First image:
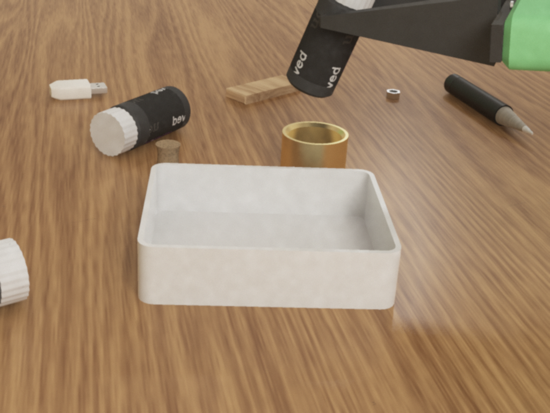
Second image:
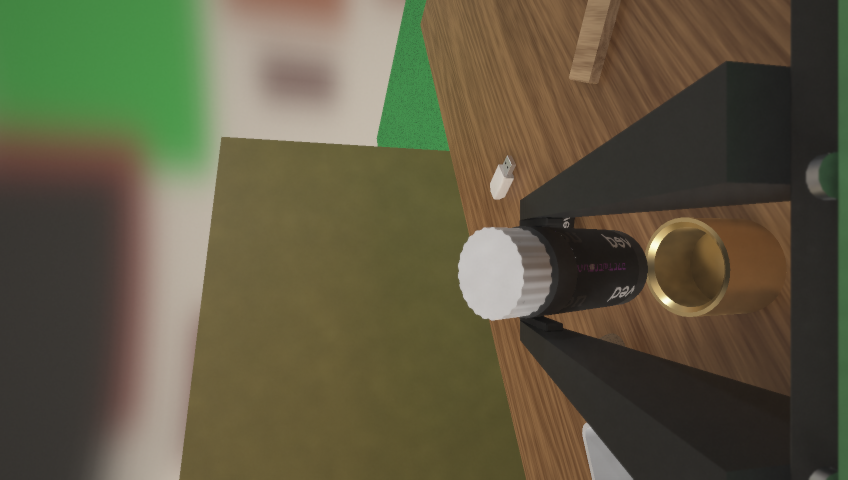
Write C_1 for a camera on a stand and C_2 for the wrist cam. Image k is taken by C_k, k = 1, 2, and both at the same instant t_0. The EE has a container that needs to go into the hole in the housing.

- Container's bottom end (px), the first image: [308, 86]
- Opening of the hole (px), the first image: [315, 132]
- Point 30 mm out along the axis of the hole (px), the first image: [319, 83]
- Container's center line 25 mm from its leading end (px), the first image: [325, 48]
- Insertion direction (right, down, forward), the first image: [-0.05, 0.91, 0.42]
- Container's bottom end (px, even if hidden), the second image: [612, 267]
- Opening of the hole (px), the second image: [682, 266]
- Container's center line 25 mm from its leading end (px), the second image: [574, 269]
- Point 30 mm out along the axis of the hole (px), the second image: [619, 268]
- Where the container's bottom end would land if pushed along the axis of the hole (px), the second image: [668, 266]
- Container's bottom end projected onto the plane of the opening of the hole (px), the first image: [304, 130]
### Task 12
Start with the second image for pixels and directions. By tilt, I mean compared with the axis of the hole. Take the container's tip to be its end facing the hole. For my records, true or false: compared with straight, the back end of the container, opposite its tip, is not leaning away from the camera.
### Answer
True
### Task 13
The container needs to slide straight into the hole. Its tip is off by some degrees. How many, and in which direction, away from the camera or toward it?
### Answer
20 degrees, away from the camera.
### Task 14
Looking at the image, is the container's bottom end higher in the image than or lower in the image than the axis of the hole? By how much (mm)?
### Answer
0.4 mm higher
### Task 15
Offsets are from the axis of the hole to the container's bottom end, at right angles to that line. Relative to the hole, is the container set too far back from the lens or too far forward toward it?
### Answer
Too far back from the lens, 6.4 mm.
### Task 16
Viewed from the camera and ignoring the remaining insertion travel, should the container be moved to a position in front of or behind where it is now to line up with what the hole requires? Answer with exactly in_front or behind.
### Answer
in_front
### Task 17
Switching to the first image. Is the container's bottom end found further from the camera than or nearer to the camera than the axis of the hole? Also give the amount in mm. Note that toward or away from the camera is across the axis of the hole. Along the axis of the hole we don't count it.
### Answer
1.7 mm further
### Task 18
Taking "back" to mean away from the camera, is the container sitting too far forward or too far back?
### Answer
too far back
